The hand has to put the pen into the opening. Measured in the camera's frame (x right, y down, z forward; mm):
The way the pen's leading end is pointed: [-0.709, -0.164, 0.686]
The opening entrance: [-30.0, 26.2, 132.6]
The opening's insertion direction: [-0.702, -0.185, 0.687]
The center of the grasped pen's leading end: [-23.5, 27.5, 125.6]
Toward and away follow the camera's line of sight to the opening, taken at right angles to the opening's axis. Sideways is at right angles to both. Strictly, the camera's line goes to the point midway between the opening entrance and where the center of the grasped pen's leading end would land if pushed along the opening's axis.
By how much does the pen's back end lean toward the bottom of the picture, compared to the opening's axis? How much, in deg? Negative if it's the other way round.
-1

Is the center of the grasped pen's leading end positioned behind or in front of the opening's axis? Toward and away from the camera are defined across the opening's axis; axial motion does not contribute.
in front

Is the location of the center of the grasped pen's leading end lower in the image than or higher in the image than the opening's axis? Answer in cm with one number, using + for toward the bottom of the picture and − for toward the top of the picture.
-0.02
